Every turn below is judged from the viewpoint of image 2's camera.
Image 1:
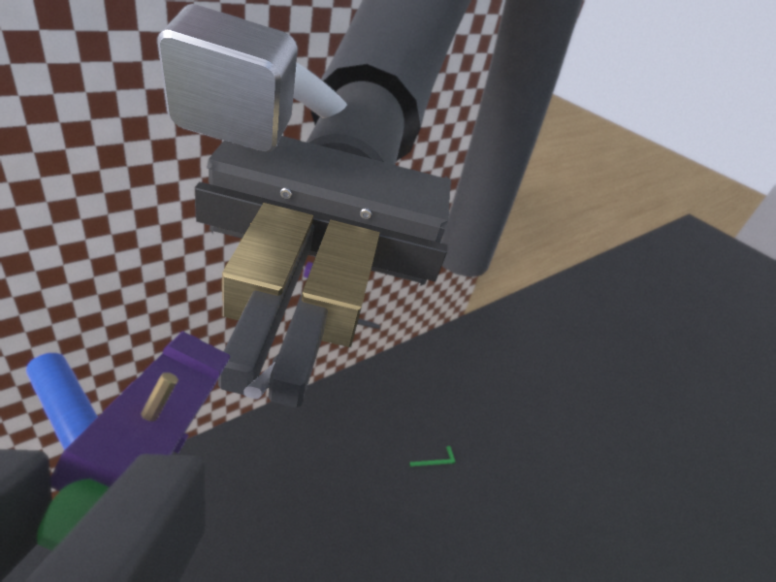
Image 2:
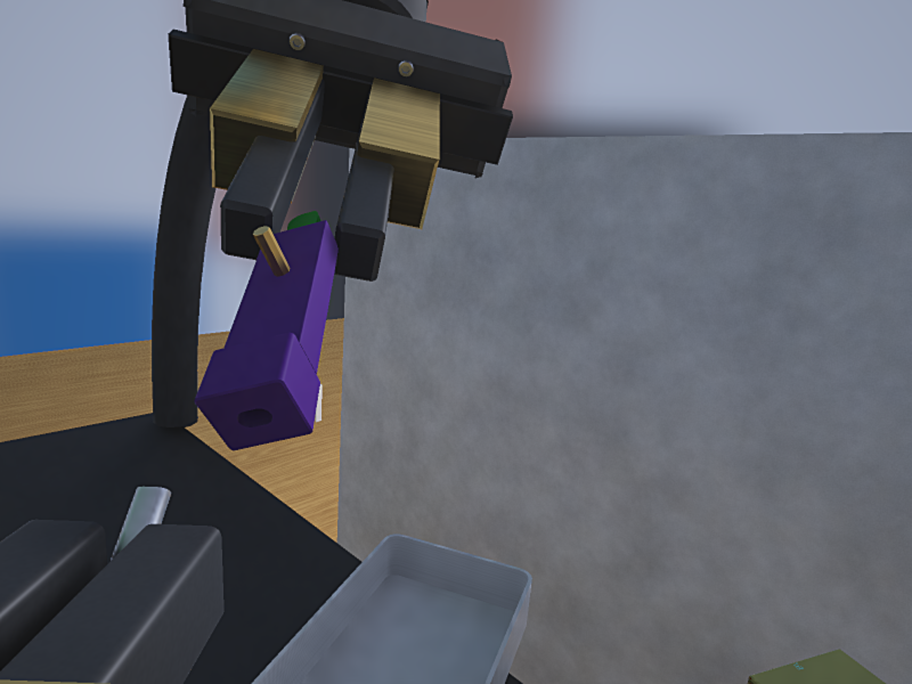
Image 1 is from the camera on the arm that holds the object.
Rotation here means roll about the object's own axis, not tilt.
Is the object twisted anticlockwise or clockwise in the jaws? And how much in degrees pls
27.9 deg anticlockwise
